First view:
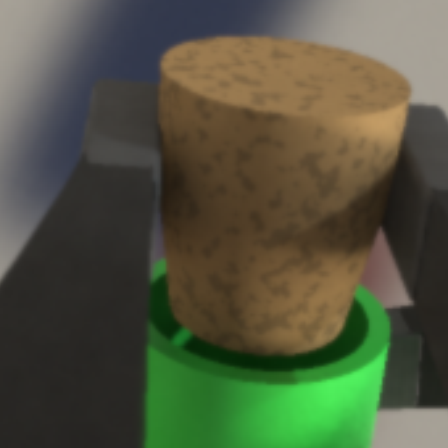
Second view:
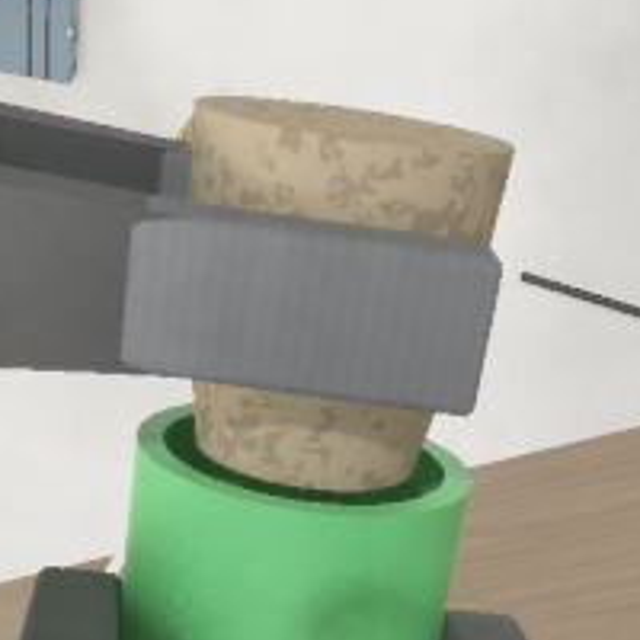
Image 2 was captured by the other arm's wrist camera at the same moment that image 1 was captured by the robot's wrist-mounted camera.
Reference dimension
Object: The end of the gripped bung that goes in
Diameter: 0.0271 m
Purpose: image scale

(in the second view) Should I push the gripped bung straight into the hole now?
Yes. It's lined up and straight, so slide it straight in.
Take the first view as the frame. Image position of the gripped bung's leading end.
[256, 308]
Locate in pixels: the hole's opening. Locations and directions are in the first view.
[256, 309]
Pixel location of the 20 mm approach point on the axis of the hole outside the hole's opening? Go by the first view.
[275, 160]
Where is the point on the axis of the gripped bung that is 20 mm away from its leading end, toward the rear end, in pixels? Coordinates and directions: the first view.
[275, 158]
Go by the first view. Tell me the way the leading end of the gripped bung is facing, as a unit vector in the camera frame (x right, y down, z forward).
[-0.10, 0.93, 0.35]
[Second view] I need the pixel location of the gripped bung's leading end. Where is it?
[304, 451]
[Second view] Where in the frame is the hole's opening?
[304, 452]
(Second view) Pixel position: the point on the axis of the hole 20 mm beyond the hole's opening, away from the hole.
[335, 246]
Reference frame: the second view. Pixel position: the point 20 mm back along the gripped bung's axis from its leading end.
[336, 244]
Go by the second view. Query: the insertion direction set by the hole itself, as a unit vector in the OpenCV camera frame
[-0.13, 0.89, 0.43]
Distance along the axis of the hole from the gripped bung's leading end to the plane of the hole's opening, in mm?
0.2 mm
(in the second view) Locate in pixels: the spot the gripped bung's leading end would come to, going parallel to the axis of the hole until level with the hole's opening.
[304, 452]
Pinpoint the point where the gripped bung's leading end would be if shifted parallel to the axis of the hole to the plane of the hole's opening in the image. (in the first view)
[256, 309]
